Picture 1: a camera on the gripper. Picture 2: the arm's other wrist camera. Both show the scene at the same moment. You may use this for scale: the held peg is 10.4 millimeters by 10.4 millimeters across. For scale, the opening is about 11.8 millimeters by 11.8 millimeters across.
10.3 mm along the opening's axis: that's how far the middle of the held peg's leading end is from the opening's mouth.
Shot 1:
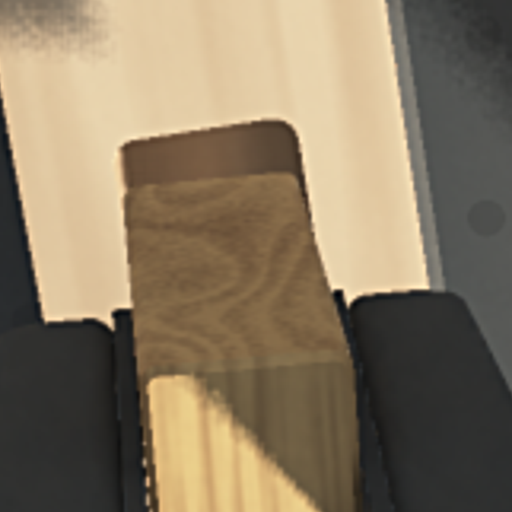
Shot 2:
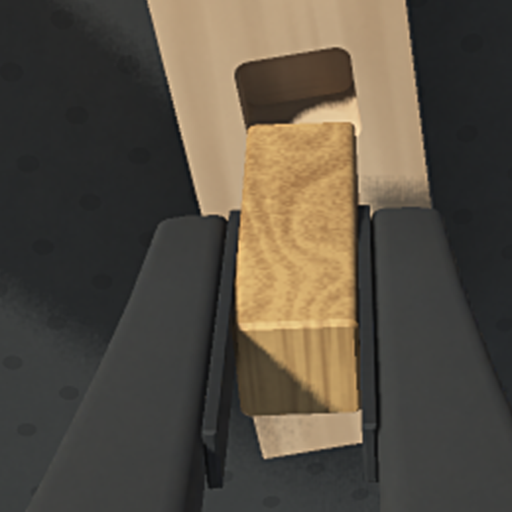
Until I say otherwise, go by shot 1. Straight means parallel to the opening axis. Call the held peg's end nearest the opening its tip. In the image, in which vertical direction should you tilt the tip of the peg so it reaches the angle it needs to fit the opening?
Down
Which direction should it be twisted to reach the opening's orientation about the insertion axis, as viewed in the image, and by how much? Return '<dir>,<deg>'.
counterclockwise,5
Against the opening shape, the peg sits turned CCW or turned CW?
CW
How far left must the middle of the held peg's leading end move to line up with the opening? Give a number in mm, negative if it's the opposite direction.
0
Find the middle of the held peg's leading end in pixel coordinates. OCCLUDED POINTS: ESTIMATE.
(215, 260)
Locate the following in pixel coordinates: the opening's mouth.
(216, 220)
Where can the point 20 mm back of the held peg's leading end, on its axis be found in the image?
(238, 383)
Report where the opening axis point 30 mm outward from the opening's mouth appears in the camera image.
(194, 357)
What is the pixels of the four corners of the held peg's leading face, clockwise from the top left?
(129, 191), (290, 176), (301, 328), (143, 342)
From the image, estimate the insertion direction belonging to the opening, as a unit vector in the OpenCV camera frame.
[0.06, -0.25, 0.97]
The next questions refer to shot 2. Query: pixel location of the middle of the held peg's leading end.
(304, 166)
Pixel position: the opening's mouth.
(299, 102)
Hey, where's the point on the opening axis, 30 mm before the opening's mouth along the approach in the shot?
(326, 303)
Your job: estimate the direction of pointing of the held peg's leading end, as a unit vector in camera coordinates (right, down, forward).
[-0.01, -0.63, 0.78]
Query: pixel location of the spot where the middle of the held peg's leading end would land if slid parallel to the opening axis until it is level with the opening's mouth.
(295, 102)
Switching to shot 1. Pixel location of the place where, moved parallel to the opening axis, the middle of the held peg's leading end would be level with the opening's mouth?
(222, 218)
